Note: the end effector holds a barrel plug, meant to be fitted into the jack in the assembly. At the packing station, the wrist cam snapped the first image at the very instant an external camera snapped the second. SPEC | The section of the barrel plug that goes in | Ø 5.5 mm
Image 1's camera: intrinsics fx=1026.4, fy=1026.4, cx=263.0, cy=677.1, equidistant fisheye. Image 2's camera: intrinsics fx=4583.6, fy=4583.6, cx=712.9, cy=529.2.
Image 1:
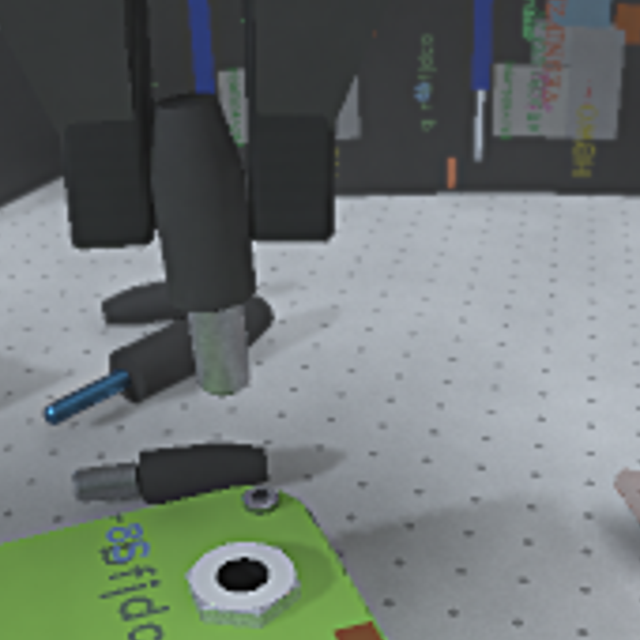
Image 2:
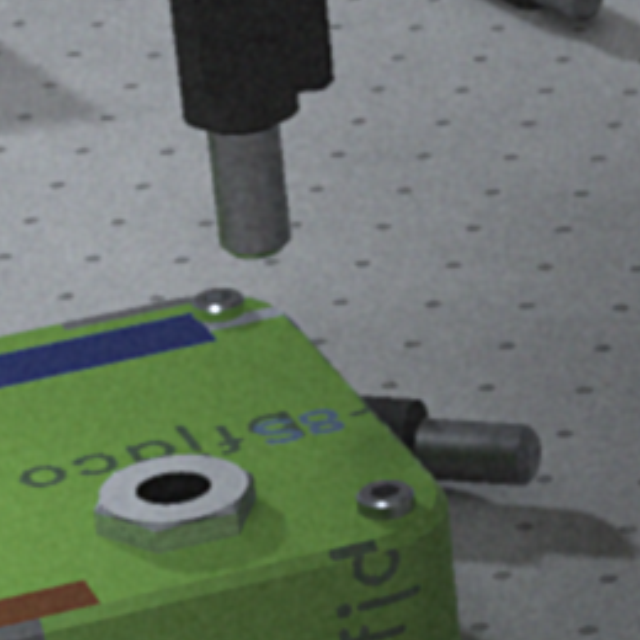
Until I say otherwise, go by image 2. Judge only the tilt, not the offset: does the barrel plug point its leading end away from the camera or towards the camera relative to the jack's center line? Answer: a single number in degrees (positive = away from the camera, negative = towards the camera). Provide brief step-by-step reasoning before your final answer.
If it were straight, the barrel plug would be seen about 67° from end-on
It's seen about 69° from end-on
Its back end leans 69 - 67 = 2° away from the camera, so its leading end points towards the camera
=> -2
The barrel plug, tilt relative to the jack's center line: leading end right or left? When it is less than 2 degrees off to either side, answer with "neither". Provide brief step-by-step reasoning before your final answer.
Leading end at [256, 250]
10 mm back along its center line: [242, 125]
If it were straight, that would be at [243, 127]
The difference has a component of 0.4 px left
At about 13.46 px/mm, that's 0.4 / 13.46 = 0.0 mm
Its back end leans asin(0.0 / 10) = 0° that way
=> neither
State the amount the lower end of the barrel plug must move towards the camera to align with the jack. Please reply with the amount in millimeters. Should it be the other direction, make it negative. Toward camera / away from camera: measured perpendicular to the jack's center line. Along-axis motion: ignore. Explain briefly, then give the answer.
Image 2: leading end at [256, 250], jack at [173, 488]
Image 1: leading end at [225, 387], jack at [242, 575]
Let g be the gap along the axis, d the offset away from image 2's camera, and s the offset to the right in image 2
s ≈ 8.3 mm
In image 2 it looks 17.1 mm out along the axis: 0.9 g + 0.44 d - 0.01 s = 17.1
In image 1 it looks -0.1 mm across the axis (right is positive): -1.0 d + 0.03 s = -0.1
Solving: g = 18.9 mm, d = 0.3 mm
=> 0.3
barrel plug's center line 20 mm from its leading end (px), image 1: [201, 209]
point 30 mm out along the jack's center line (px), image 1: [221, 328]
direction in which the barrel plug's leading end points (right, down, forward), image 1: [0.09, 0.69, 0.72]
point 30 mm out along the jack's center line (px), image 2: [130, 126]
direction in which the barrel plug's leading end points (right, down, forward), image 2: [0.06, 0.91, 0.41]
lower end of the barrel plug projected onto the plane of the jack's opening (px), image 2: [280, 474]
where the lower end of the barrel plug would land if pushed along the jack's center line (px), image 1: [237, 529]
